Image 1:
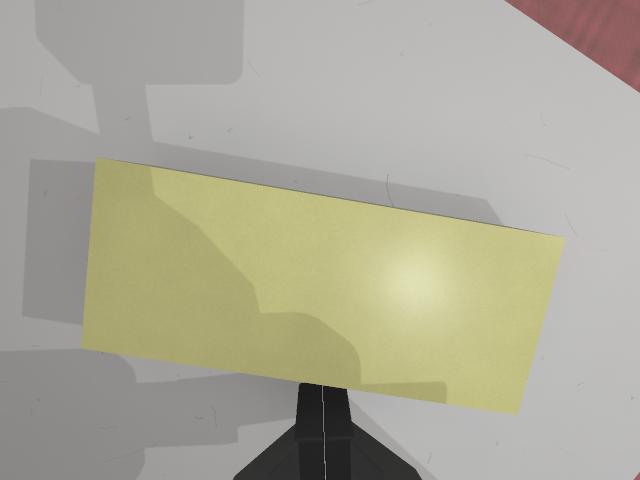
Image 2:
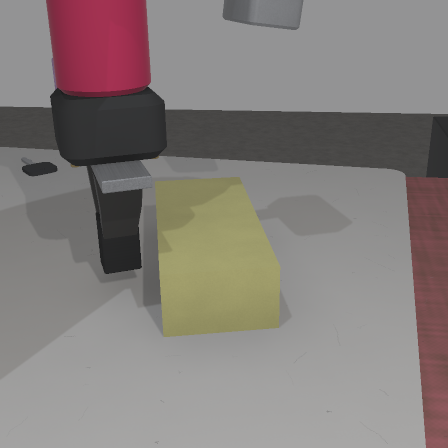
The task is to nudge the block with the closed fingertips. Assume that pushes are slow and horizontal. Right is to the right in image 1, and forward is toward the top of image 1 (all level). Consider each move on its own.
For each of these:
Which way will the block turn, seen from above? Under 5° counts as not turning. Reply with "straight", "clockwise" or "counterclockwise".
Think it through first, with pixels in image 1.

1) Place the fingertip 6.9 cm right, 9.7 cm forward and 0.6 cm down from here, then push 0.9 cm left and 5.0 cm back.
Center of mass: [319, 279]
Path: [507, 158] to [476, 288]
Looking along the push, its line passes 6.2 cm left of the center of mass.
Pushing on the left turns it clockwise.
Answer: clockwise

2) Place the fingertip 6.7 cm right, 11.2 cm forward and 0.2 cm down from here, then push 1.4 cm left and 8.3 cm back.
Center of mass: [319, 279]
Path: [510, 113] to [458, 333]
Looking along the push, its line passes 5.8 cm left of the center of mass.
Pushing on the left turns it clockwise.
Answer: clockwise

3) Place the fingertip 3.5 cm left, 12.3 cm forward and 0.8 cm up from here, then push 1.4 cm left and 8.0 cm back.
Center of mass: [319, 279]
Path: [215, 71] to [186, 309]
Looking along the push, its line passes 4.5 cm right of the center of mass.
Pushing on the right turns it counterclockwise.
Answer: counterclockwise

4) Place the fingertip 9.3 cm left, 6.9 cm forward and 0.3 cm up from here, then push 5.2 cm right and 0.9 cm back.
Center of mass: [319, 279]
Path: [62, 235] to [210, 259]
The line of the push goes through the center of mass.
That leaves almost no lever to turn it.
Answer: straight

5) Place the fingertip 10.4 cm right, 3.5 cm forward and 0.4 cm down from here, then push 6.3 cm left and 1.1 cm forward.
Center of mass: [319, 279]
Path: [584, 316] to [426, 291]
The line of the push goes through the center of mass.
That leaves almost no lever to turn it.
Answer: straight

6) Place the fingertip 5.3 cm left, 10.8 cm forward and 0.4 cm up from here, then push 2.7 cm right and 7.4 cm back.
Center of mass: [319, 279]
Path: [165, 121] to [252, 329]
Looking along the push, its line passes 3.0 cm right of the center of mass.
Pushing on the right turns it counterclockwise.
Answer: counterclockwise
